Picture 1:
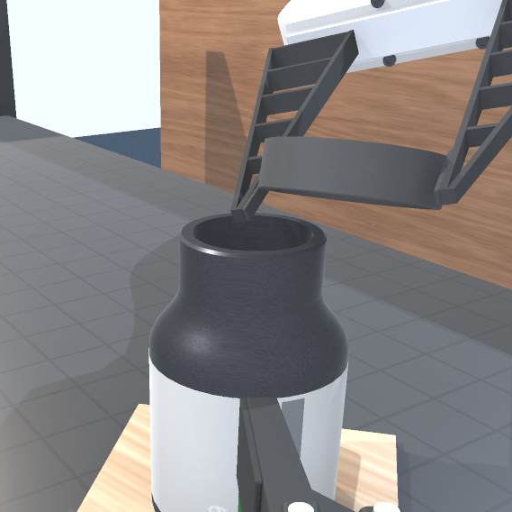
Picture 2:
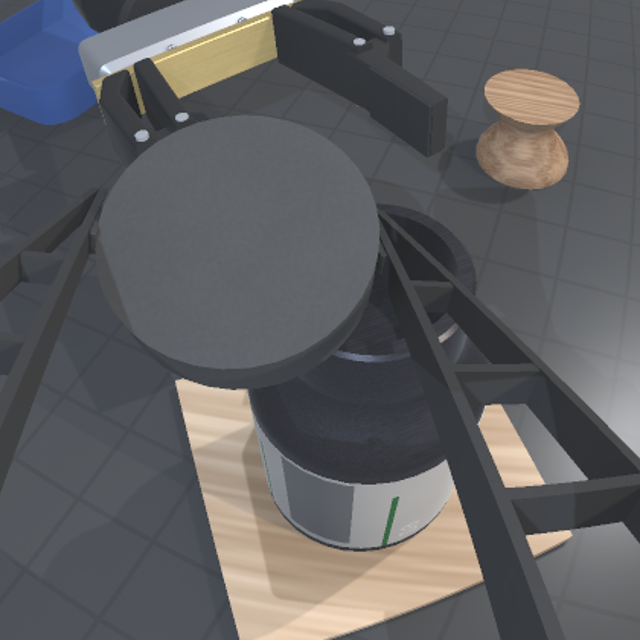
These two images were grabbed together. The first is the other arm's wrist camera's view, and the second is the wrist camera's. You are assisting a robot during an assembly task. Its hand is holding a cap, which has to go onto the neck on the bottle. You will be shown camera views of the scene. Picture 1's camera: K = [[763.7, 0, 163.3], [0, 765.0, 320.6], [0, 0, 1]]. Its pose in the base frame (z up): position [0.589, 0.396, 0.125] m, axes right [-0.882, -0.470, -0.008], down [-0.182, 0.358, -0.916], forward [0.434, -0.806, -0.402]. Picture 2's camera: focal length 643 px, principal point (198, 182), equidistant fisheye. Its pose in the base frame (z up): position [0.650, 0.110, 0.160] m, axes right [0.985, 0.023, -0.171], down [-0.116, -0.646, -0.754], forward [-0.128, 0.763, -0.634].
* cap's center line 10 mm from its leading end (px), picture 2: (236, 237)
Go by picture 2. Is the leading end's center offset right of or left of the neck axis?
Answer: left
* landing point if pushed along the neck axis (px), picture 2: (249, 301)
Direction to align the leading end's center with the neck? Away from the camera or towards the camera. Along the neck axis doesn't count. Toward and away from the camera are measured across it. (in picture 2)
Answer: away
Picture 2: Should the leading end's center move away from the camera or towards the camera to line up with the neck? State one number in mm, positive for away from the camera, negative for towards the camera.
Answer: 5
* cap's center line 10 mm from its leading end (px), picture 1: (353, 161)
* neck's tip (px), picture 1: (252, 231)
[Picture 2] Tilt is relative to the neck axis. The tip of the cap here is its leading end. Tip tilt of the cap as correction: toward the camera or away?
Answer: As correction, the tip should be tilted 17° toward the camera.
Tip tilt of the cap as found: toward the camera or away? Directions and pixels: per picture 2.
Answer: As found, the tip is tilted 17° away from the camera.
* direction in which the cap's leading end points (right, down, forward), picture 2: [0.17, 0.54, 0.83]
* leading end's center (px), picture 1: (347, 198)
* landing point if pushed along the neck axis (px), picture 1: (343, 240)
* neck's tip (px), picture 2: (374, 271)
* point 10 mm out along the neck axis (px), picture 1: (253, 198)
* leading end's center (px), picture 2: (242, 262)
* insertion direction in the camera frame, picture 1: [0.01, 0.92, 0.40]
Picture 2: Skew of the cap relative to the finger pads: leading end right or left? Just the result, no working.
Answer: right
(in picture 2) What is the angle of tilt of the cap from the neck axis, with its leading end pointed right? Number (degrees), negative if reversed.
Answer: -1
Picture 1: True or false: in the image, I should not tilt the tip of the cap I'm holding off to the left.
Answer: True
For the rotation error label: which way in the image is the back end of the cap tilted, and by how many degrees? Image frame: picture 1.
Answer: Right, 5°
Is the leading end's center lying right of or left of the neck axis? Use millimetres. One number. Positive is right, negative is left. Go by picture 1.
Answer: 26
